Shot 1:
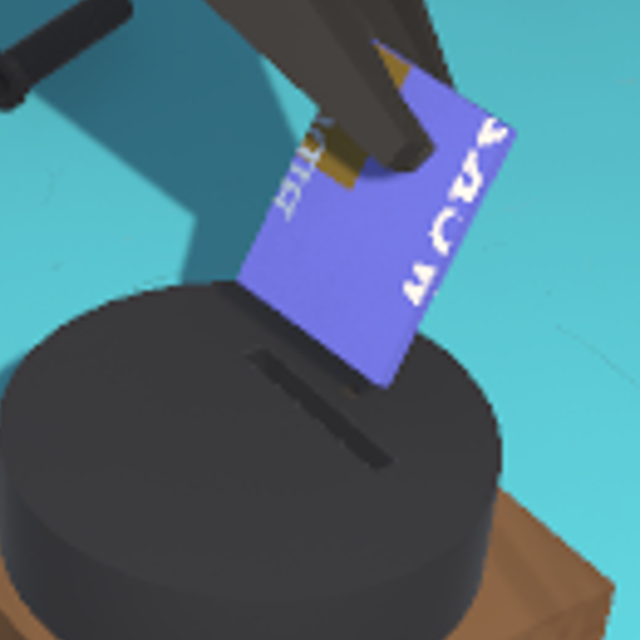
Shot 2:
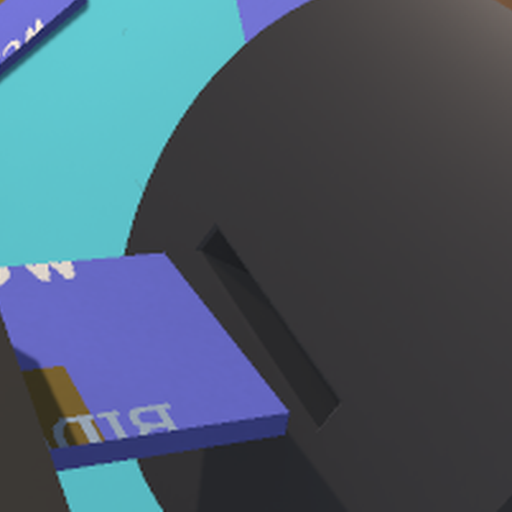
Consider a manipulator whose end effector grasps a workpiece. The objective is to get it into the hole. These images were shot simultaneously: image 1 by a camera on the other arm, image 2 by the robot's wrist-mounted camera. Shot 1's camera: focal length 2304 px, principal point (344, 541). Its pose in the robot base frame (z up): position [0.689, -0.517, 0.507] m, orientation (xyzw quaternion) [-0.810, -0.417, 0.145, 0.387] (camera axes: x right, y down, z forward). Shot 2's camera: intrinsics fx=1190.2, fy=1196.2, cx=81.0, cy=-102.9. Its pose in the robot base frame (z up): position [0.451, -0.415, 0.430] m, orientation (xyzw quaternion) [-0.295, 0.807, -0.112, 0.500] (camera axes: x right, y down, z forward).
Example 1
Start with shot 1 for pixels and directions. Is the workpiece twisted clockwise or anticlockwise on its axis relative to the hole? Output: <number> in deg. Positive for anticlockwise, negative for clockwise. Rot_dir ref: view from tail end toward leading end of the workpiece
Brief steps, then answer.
Across its leading end, its midline runs from (241, 281) to (382, 386)
Matched to the hole, that would run from (248, 282) to (375, 386)
So it's rolled about 6° anticlockwise
Answer: +6
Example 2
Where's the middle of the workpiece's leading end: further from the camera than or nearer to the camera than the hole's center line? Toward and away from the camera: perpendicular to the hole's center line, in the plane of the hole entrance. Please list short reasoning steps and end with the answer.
Shot 1: leading end at (310, 333), hole at (318, 405)
Shot 2: leading end at (220, 334), hole at (261, 318)
Let g be the gap along the axis, d the offset away from shot 1's camera, and s the offset to the right in shot 1
s ≈ -1.7 mm
In shot 1 it looks 8.1 mm out along the axis: 0.79 g + 0.61 d = 8.1
In shot 2 it looks 2.8 mm across the axis (down is positive): 0.9 d + 0.43 s = 2.8
Solving: g = 7.2 mm, d = 3.9 mm
Answer: further
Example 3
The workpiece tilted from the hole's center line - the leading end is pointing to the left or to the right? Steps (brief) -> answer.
Leading end at (310, 333)
30 mm back along its center line: (427, 96)
If it were straight, that would be at (332, 104)
The difference has a component of 94.7 px to the right
At about 9.26 px/mm, that's 94.7 / 9.26 = 10.2 mm
Its tail end leans asin(10.2 / 30) = 20° that way, so its leading end points to the left
Answer: left
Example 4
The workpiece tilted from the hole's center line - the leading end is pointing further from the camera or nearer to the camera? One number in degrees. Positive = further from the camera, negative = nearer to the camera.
-20
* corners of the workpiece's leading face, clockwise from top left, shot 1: (235, 280), (247, 282), (388, 387), (377, 386)
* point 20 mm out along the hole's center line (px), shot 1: (332, 261)
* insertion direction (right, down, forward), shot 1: [-0.09, 0.75, 0.66]
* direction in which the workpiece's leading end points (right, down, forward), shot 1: [-0.43, 0.84, 0.33]
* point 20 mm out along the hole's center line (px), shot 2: (109, 248)
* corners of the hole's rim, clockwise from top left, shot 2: (215, 227), (337, 401), (316, 427), (198, 249)
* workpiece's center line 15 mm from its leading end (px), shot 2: (66, 353)
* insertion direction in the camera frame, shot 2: [0.74, 0.48, 0.48]
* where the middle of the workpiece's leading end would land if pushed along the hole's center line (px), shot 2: (273, 358)
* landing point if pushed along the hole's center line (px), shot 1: (305, 382)
